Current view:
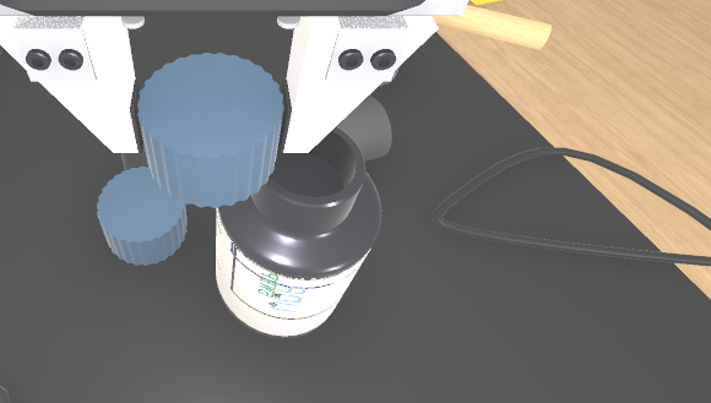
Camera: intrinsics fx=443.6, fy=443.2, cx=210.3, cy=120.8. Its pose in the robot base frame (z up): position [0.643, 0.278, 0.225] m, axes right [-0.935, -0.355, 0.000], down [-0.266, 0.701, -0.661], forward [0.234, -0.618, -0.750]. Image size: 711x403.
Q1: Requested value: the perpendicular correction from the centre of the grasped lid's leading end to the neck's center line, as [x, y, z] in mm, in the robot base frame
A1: [-32.7, -10.3, 0.0]
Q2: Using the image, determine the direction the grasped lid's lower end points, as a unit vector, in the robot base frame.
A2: [-0.02, 0.00, -1.00]
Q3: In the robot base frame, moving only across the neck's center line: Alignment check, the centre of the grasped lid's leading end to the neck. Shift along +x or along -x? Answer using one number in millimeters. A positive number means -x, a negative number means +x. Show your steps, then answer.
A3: Move right ≈ 34.0 mm, along [-0.98, -0.18, 0.00]
Move to the far side ≈ 4.3 mm, along [0.18, -0.98, 0.00]
x: 34.0 × -0.98 + 4.3 × 0.18 = -32.5 mm
Answer: +32.5
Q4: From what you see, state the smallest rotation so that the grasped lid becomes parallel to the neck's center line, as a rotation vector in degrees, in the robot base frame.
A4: [0, -1, 0]
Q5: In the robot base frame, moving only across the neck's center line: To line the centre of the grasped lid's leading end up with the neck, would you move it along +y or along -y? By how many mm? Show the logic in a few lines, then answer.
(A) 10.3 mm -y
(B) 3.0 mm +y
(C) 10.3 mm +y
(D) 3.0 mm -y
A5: Move right ≈ 34.0 mm, along [-0.98, -0.18, 0.00]
Move to the far side ≈ 4.3 mm, along [0.18, -0.98, 0.00]
y: 34.0 × -0.18 + 4.3 × -0.98 = -10.3 mm
Answer: A
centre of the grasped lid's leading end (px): (211, 152)
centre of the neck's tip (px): (308, 157)
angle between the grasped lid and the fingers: 1 deg
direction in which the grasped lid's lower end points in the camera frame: [0.02, 0.67, 0.75]
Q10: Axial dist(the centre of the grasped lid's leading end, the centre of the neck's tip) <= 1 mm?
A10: yes
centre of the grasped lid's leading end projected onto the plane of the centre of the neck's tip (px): (211, 153)
